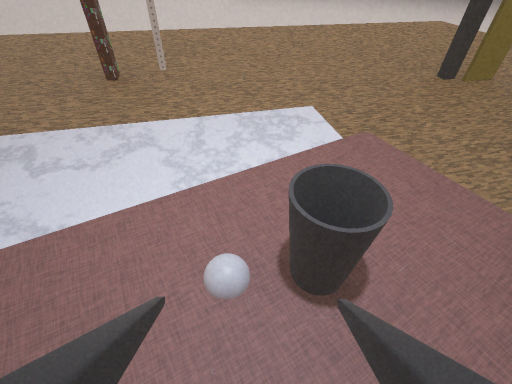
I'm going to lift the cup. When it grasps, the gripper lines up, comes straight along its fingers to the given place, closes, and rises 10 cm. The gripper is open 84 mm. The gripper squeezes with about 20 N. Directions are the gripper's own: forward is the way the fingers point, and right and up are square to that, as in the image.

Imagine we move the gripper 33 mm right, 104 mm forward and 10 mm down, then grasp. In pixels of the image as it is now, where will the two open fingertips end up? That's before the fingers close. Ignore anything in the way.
(242, 261) and (338, 263)

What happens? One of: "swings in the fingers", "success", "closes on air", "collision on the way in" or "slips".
collision on the way in

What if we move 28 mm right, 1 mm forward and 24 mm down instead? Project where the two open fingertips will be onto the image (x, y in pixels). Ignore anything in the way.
(222, 348) and (392, 350)
